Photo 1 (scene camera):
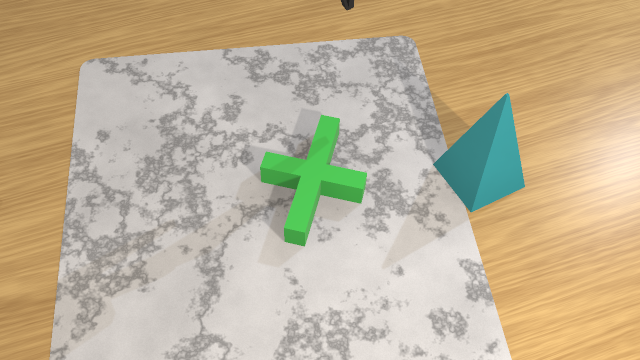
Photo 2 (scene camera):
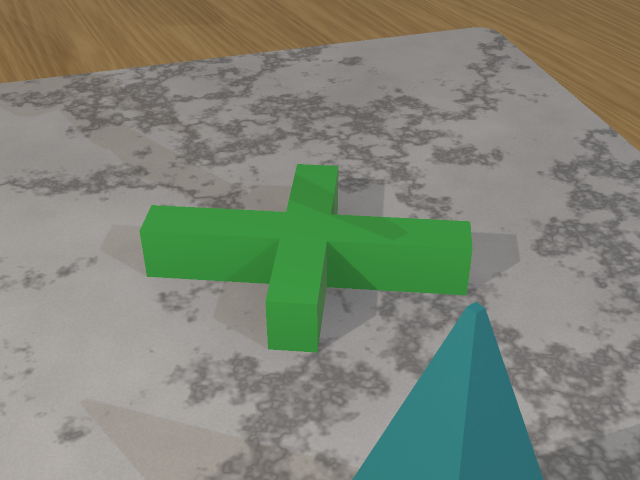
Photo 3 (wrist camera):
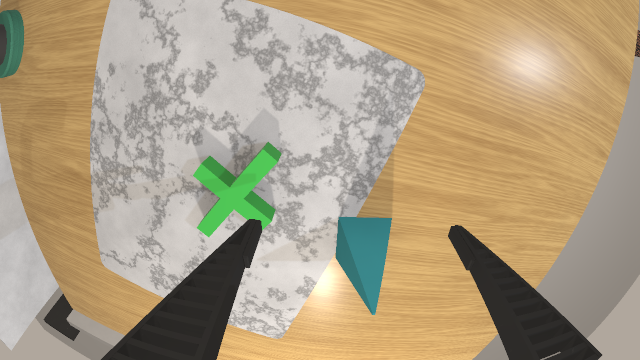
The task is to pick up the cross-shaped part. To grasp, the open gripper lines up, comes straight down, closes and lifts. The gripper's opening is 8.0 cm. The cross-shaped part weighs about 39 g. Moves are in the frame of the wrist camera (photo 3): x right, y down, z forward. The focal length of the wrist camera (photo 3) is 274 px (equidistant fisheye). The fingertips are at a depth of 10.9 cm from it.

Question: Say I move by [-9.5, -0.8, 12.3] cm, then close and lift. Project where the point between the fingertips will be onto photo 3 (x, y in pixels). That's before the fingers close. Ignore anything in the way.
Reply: [229, 194]

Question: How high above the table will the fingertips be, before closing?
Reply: 0.3 cm

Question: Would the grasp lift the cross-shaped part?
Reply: Yes.

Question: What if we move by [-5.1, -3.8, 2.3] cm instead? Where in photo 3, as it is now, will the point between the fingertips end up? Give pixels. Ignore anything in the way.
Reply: [250, 143]

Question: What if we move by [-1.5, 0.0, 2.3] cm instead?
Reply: [321, 221]

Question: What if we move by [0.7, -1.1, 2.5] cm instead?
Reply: [366, 198]

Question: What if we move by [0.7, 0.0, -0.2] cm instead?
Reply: [376, 230]

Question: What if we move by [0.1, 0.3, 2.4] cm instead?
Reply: [355, 227]

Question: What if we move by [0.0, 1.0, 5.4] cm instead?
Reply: [346, 230]

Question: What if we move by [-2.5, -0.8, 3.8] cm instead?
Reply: [303, 203]
